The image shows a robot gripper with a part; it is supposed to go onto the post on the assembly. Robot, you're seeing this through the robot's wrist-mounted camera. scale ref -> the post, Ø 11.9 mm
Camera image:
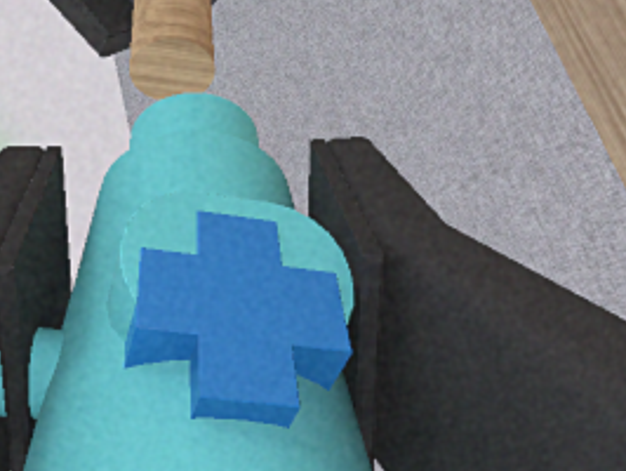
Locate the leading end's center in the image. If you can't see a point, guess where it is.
[194, 140]

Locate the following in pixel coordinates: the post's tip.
[172, 71]

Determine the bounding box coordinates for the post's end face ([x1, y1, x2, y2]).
[129, 38, 214, 101]

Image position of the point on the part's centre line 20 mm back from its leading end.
[195, 275]

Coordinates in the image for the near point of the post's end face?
[171, 38]

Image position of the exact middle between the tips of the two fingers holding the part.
[188, 237]

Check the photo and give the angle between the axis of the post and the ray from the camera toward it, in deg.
43 degrees

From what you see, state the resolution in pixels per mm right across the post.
7.2

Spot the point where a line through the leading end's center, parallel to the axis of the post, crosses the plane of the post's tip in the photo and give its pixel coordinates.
[192, 71]

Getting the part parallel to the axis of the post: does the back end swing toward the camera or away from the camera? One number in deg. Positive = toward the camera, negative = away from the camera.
-5

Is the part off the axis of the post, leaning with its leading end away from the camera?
yes

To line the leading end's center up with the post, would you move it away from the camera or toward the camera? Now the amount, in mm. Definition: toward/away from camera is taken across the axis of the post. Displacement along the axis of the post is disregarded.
0.0 mm
